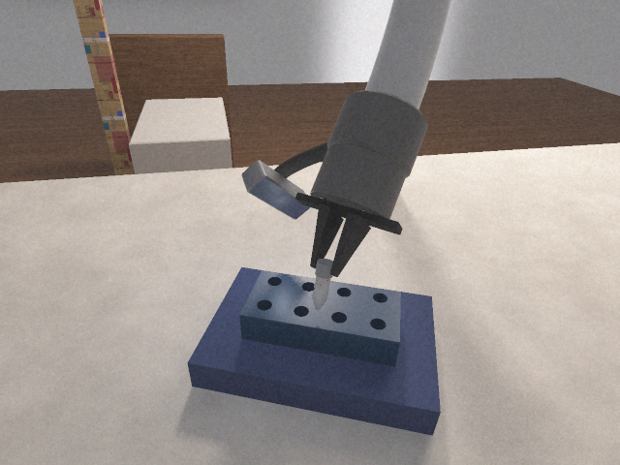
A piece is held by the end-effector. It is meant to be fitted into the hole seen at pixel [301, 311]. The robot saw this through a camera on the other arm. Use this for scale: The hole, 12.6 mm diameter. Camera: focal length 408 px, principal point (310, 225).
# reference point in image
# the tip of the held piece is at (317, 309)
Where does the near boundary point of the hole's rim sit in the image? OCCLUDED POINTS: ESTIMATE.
(300, 316)
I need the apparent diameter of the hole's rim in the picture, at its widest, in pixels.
15 px
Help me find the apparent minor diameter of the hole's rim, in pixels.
11 px
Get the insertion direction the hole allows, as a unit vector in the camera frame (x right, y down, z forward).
[-0.03, 0.85, 0.53]
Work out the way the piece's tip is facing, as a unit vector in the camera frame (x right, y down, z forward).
[-0.16, 0.94, 0.31]
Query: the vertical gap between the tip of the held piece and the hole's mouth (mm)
8.3 mm
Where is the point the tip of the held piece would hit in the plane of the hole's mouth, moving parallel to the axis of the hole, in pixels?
(317, 317)
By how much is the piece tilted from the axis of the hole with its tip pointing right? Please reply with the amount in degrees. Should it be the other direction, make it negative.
-7
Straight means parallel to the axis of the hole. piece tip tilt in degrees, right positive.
-7
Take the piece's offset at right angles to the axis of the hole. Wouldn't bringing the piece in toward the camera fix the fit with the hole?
No
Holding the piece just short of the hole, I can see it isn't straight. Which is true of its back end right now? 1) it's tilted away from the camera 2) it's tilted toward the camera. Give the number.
1
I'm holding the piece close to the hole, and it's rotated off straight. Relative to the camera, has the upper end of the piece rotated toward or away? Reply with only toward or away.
away
